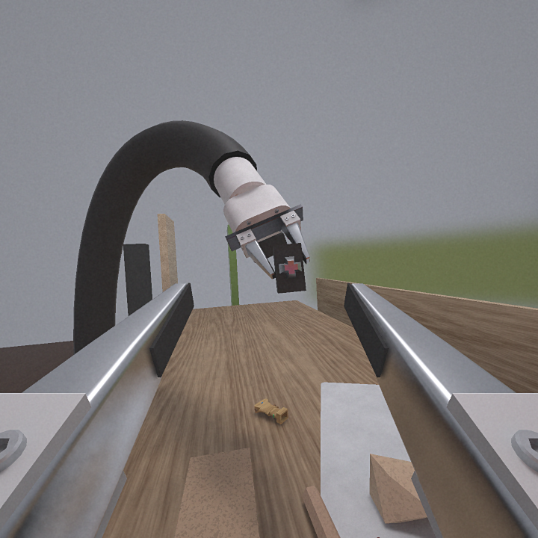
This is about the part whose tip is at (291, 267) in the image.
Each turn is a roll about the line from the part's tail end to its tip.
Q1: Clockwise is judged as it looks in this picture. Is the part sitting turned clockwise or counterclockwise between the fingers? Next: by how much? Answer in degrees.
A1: Clockwise, 19°

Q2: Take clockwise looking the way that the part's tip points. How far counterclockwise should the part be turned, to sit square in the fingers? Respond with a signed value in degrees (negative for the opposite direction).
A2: -19
